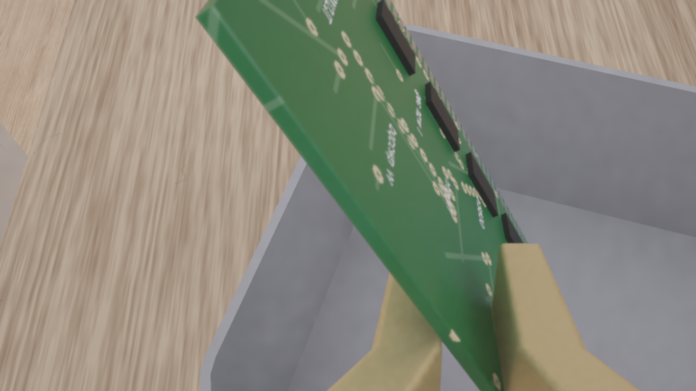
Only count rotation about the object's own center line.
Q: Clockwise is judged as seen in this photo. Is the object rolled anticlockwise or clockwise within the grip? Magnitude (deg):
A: 30° anticlockwise
